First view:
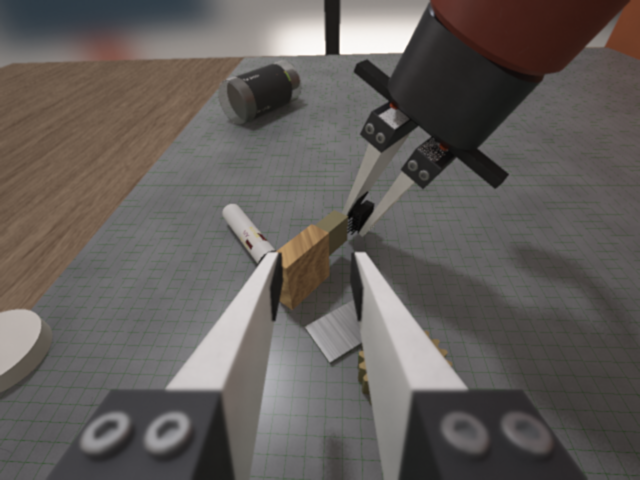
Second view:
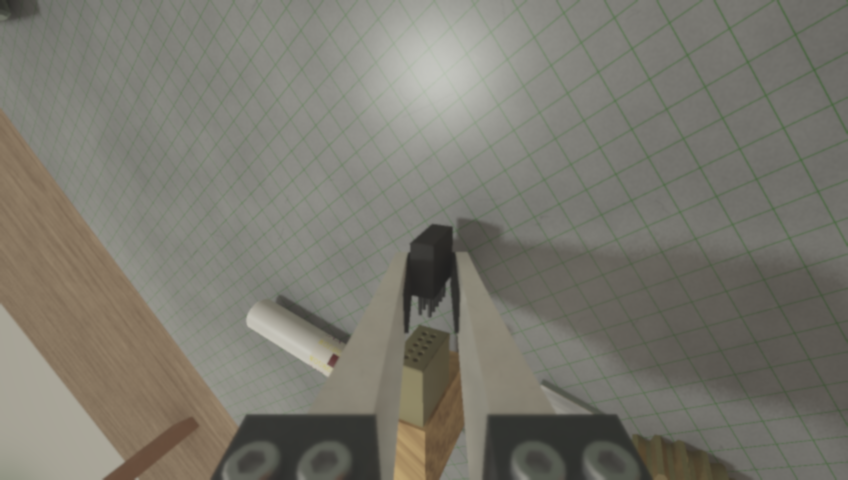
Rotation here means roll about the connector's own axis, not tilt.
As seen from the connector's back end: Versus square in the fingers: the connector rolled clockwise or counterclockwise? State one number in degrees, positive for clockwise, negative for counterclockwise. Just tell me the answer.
22
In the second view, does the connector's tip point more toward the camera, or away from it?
Away
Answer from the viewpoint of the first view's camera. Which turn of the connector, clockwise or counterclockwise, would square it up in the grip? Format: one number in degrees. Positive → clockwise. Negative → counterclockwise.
22
